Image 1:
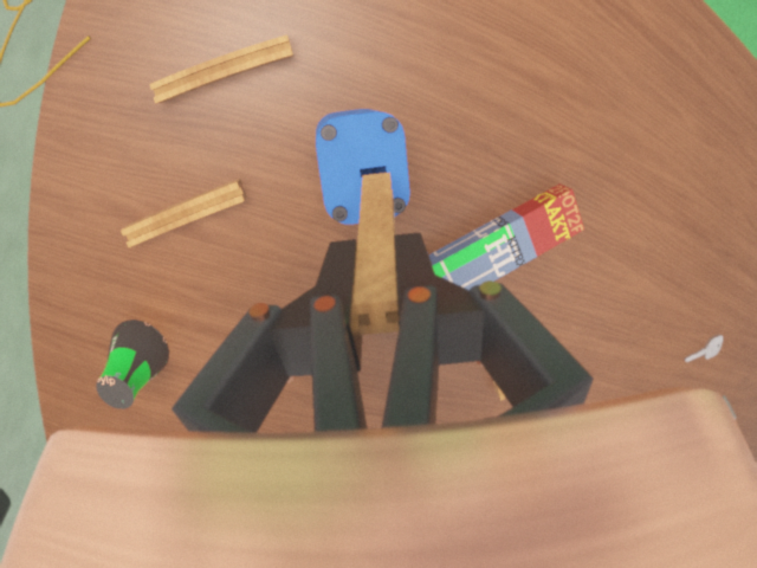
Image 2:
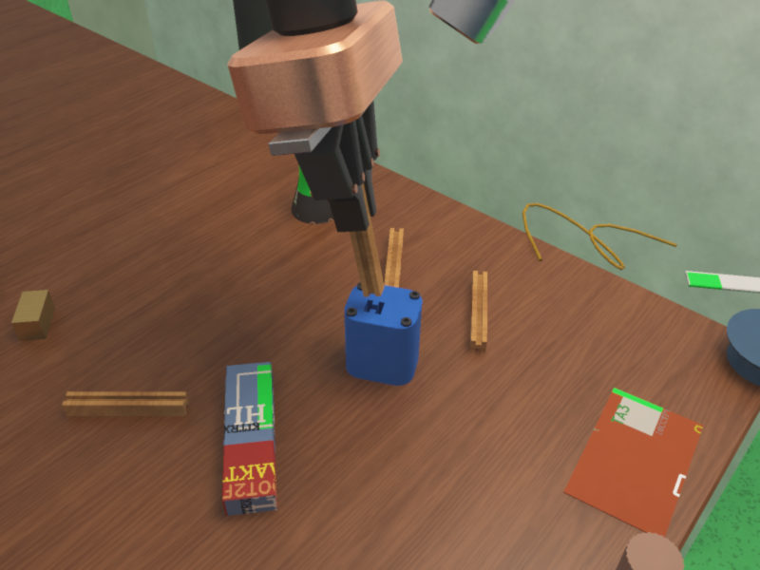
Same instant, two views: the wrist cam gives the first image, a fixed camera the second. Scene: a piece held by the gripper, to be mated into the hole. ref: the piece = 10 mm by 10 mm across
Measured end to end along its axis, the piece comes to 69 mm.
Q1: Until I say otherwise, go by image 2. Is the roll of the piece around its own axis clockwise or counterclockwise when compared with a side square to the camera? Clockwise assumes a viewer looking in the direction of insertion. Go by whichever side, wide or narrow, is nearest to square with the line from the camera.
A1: clockwise

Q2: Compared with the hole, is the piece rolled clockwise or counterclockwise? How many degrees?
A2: 2° counterclockwise

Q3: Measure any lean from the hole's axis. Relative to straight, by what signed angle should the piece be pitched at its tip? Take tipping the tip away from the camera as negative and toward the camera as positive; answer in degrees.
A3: -13°
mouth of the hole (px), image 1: (374, 180)
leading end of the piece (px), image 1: (378, 186)
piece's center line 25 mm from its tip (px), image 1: (378, 221)
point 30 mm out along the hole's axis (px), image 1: (386, 197)
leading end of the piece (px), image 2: (374, 292)
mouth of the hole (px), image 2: (374, 307)
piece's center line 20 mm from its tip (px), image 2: (367, 261)
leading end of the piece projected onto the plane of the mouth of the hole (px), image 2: (374, 306)
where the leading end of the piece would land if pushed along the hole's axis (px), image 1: (373, 180)

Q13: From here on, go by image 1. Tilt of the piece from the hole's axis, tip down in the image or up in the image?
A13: up

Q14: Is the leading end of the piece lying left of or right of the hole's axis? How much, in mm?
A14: 0.1 mm left

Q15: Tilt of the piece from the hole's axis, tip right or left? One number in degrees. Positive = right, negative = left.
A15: 8

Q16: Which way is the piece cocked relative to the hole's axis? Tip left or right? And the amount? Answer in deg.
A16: 8° right
